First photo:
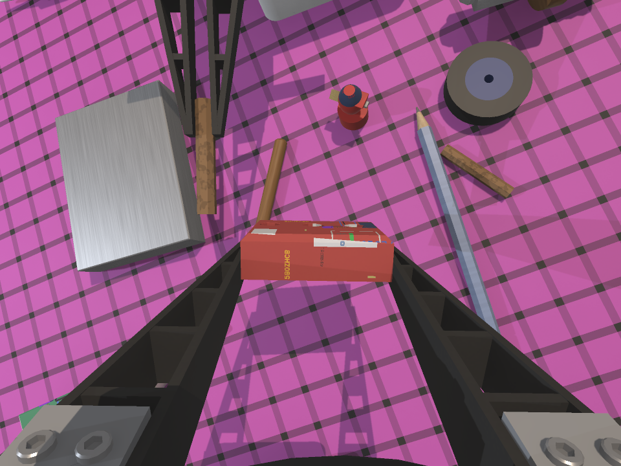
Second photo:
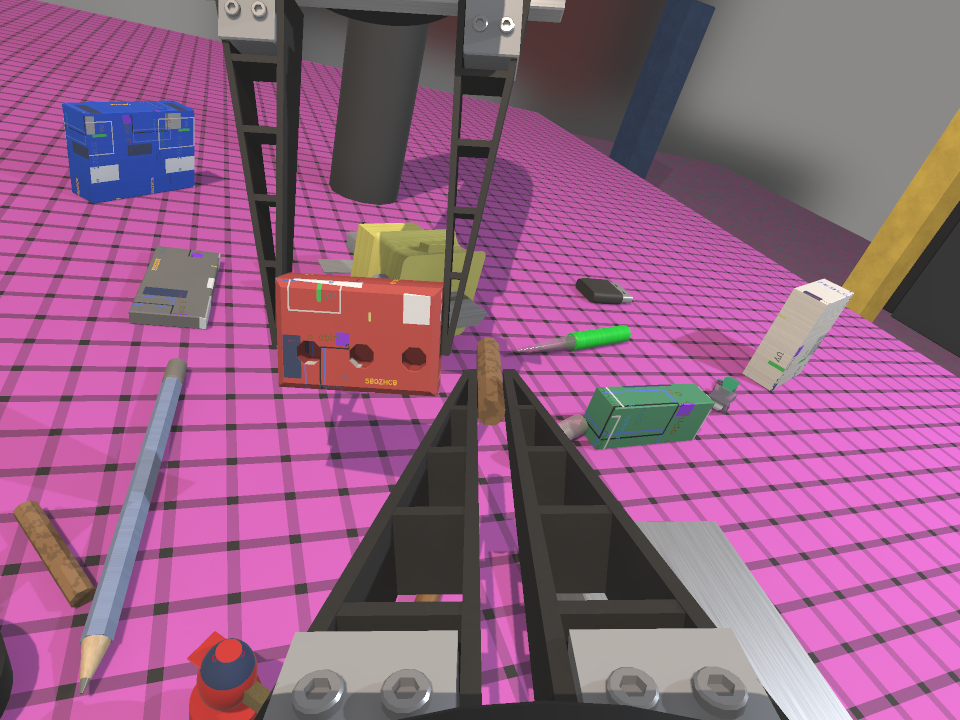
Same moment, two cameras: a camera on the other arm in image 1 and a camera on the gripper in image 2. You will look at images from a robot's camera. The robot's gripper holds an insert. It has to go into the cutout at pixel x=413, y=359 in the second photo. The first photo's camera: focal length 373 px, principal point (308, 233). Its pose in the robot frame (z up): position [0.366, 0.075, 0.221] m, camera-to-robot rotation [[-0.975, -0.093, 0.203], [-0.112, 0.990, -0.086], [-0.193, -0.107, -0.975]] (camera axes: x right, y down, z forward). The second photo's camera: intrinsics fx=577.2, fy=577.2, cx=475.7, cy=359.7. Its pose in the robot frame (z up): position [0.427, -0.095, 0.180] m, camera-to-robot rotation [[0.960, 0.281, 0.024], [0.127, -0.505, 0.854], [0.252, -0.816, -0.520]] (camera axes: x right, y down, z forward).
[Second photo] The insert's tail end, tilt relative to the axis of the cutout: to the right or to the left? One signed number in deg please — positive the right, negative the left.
3
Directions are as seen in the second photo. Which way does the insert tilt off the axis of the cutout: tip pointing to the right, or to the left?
left
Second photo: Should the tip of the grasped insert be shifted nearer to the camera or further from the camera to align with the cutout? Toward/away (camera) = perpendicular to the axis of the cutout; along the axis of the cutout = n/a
further
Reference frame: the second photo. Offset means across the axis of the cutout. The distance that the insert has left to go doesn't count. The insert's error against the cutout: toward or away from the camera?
Toward
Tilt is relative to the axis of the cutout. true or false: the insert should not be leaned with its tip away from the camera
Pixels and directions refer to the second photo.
false
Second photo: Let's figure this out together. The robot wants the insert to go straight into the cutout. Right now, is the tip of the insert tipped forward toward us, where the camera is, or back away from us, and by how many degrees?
Forward toward us, 7 degrees.
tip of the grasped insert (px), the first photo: (207, 214)
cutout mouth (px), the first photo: (269, 224)
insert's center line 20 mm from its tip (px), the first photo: (206, 161)
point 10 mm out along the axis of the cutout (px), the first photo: (269, 198)
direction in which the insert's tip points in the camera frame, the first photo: [0.01, 1.00, 0.05]
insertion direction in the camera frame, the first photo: [-0.02, 0.98, 0.18]
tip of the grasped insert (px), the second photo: (487, 347)
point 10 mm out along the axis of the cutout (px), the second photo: (410, 368)
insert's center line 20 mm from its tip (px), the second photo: (489, 374)
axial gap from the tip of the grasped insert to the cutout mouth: 4.4 mm
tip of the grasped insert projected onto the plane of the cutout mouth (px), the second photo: (487, 344)
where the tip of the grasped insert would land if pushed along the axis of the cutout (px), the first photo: (207, 225)
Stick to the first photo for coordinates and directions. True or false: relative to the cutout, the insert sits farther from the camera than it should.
False
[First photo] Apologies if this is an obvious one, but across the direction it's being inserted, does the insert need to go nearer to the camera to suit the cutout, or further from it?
further
